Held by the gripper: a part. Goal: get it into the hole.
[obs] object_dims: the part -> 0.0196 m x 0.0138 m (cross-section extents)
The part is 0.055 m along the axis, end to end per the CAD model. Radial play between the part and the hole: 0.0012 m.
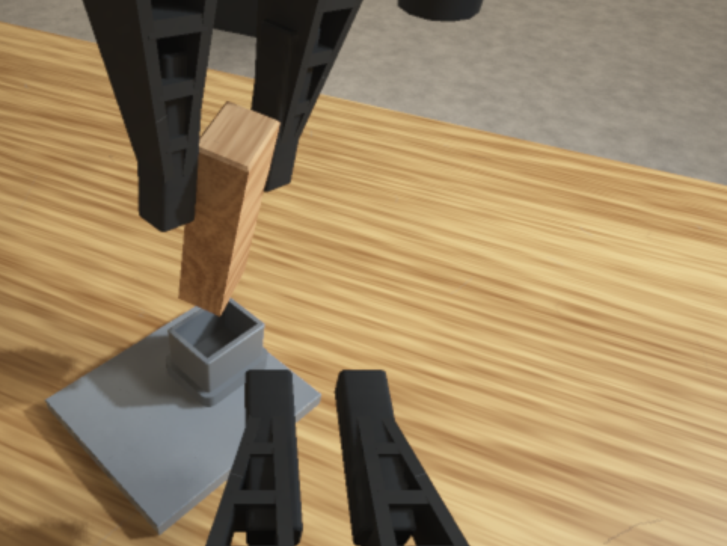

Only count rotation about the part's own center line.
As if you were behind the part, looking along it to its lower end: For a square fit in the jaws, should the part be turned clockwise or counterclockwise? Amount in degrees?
Clockwise, 26.4°
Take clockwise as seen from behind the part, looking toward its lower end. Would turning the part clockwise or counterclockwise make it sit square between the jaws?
Clockwise
